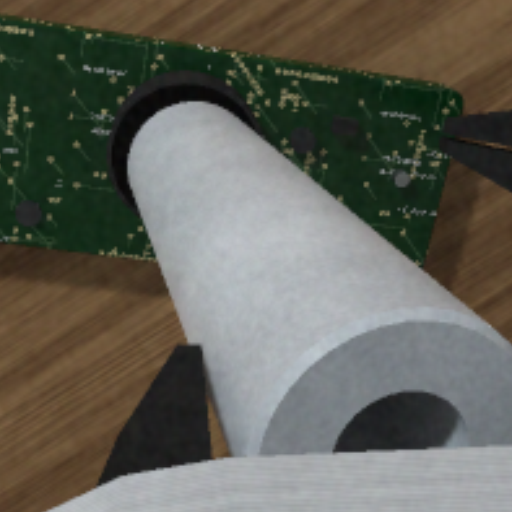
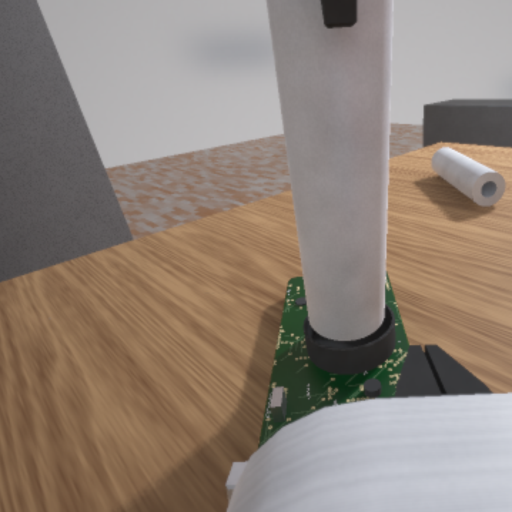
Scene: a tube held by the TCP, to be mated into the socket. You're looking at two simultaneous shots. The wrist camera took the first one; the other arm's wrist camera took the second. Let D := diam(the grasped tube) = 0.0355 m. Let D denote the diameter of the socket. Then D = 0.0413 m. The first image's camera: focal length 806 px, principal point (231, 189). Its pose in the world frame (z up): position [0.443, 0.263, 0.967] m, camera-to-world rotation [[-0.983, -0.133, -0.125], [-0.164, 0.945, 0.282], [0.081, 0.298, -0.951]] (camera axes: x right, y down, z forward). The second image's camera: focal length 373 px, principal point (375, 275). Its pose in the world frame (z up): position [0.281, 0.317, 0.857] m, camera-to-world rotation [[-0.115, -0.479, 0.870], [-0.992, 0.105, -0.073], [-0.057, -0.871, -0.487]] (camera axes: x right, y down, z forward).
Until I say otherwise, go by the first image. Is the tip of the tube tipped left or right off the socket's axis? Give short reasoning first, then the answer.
Tip at (193, 166)
50 mm back along its center line: (233, 222)
If it were straight, that would be at (201, 230)
The difference has a component of 32.3 px right
At about 4.71 px/mm, that's 32.3 / 4.71 = 6.9 mm
Its rear end leans asin(6.9 / 50) = 8° that way, so its tip points left
Final answer: Left
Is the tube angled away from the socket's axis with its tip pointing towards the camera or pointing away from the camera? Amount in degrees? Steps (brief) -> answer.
Tip at (193, 166)
50 mm back along its center line: (233, 222)
If it were straight, that would be at (201, 230)
The difference has a component of 2.9 px towards the camera
At about 4.43 px/mm, that's 2.9 / 4.43 = 0.7 mm
Its rear end leans asin(0.7 / 50) = 1° that way, so its tip points away from the camera
Final answer: Away, 1°
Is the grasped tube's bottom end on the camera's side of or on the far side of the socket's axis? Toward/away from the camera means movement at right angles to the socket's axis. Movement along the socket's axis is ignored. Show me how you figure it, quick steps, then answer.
The first image: tip at (193, 166), socket at (186, 158)
The second image: tip at (346, 313), socket at (349, 319)
Let g be the gap along the axis, d the offset away from the first image's camera, and s the offset to the right in the first image
s ≈ 1.5 mm
In the first image it looks 2.4 mm out along the axis: 0.26 g + 0.97 d - 0.01 s = 2.4
In the second image it looks 3.0 mm out along the axis: 0.81 g - 0.15 d - 0.56 s = 3.0
Solving: g = 5.0 mm, d = 1.2 mm
Final answer: Far side
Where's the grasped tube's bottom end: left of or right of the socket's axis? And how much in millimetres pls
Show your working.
Tip at (193, 166), socket at (186, 158)
Gap along the axis ≈ 5.0 mm
Pushed straight in, it lands at (192, 161)
Its miss has a component of 5.5 px right
Scale that way ≈ 3.62 px/mm
Offset = 5.5 / 3.62 = 1.5 mm
Final answer: Right, 1.5 mm
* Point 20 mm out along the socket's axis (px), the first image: (188, 178)
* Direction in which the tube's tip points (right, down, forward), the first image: [-0.21, -0.27, 0.94]
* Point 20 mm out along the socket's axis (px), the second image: (345, 283)
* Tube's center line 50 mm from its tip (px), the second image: (341, 217)
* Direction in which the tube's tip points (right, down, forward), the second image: [-0.01, 0.81, 0.59]
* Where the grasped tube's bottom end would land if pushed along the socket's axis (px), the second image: (347, 321)
